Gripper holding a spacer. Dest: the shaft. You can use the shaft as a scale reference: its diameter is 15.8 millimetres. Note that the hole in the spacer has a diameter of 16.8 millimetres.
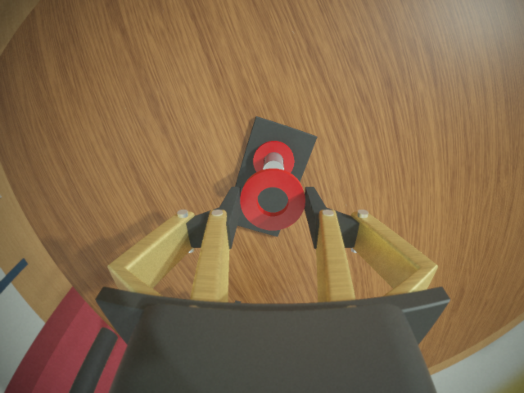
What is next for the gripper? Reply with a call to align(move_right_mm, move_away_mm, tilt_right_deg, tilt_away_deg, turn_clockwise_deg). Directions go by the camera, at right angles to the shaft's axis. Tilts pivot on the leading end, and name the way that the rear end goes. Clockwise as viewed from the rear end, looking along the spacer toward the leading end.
align(0.1, 1.5, 0, 3, 0)
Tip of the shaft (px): (273, 171)
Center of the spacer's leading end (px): (272, 198)
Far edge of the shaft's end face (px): (273, 181)
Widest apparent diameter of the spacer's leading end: 63 px
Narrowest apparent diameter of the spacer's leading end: 58 px
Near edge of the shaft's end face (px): (273, 161)
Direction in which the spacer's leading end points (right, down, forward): [0.01, -0.39, 0.92]
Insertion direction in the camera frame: [0.01, -0.43, 0.90]
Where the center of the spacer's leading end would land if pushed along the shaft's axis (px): (273, 169)
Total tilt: 3°
